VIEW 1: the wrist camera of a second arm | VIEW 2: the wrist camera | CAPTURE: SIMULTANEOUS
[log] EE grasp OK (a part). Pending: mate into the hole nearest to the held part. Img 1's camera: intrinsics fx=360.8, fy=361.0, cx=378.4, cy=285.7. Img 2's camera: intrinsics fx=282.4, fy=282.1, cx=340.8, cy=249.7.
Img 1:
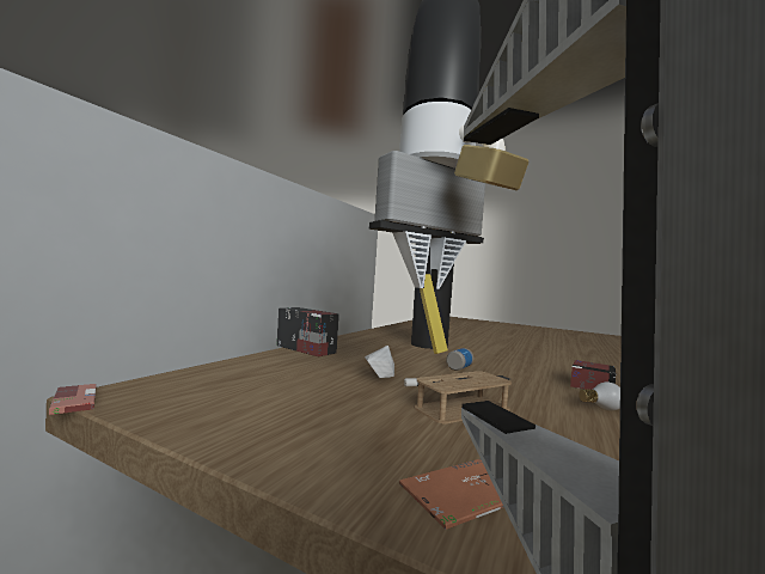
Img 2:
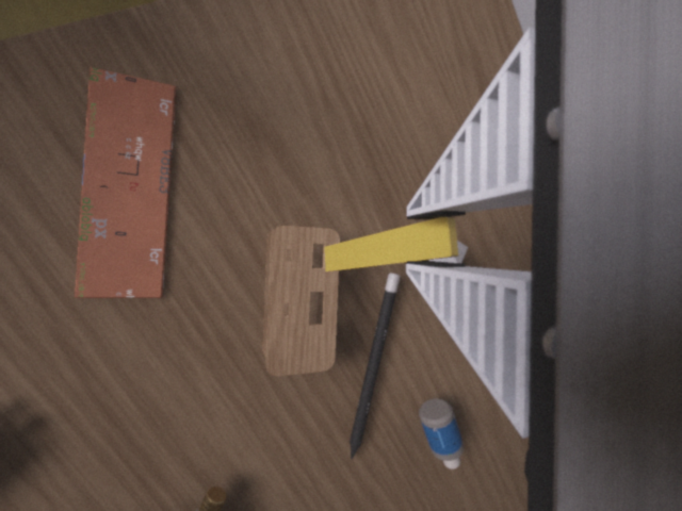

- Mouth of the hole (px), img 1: x=437, y=380
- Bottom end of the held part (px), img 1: x=441, y=352
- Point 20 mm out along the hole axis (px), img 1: x=438, y=358
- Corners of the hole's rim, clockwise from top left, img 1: x=428, y=380, x=440, y=378, x=445, y=380, x=433, y=382
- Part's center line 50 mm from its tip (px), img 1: x=428, y=297
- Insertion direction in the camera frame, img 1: [-0.07, 1.00, 0.03]
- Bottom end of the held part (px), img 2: x=328, y=259
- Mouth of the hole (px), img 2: x=318, y=256
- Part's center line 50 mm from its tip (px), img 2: x=402, y=245
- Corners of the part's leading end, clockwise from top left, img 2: x=324, y=247, x=331, y=247, x=332, y=271, x=325, y=271
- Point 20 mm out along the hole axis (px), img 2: x=328, y=257
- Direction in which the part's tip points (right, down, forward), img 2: [-0.58, 0.13, 0.81]
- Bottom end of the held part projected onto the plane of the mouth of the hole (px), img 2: x=315, y=257
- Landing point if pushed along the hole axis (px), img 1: x=438, y=381

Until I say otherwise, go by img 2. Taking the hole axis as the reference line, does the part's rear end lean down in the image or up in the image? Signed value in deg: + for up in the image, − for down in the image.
8

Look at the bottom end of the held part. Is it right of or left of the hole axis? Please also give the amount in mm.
Left, 2 mm

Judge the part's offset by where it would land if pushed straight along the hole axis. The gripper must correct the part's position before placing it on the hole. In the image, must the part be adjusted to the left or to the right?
To the right

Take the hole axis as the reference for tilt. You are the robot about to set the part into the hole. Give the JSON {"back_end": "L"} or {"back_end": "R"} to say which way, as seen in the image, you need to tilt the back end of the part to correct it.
{"back_end": "L"}

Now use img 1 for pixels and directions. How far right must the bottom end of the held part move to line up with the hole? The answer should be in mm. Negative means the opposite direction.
-2

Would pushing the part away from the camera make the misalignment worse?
No

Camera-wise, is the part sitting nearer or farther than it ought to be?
nearer
